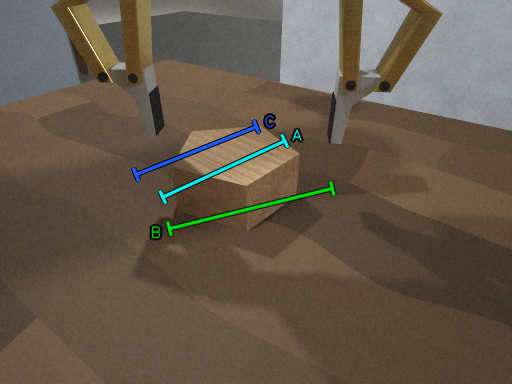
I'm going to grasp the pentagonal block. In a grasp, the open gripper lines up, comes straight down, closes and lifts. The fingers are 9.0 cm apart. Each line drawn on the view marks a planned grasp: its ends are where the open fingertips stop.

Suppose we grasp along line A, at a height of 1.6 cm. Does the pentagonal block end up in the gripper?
Yes
